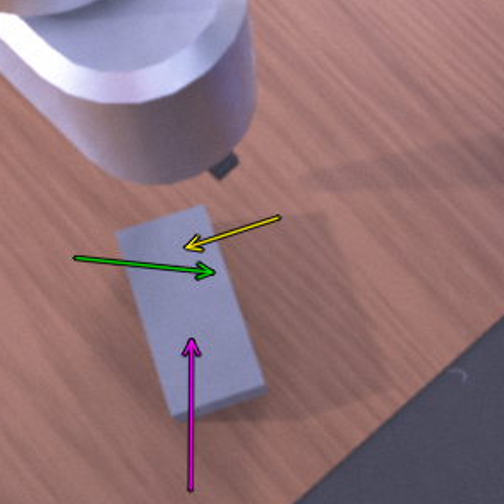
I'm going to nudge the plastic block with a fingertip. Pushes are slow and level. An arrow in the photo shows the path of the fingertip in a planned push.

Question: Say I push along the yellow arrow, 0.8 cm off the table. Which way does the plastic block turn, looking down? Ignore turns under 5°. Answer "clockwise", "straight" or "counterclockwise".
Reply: counterclockwise
